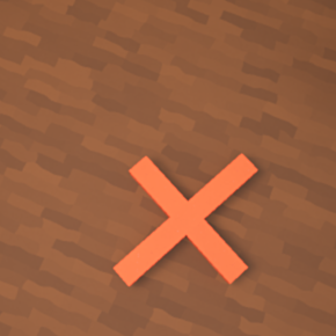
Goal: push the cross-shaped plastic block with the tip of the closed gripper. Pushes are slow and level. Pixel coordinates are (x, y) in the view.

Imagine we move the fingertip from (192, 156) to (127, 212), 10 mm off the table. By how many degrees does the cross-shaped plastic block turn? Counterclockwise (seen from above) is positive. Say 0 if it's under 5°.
35
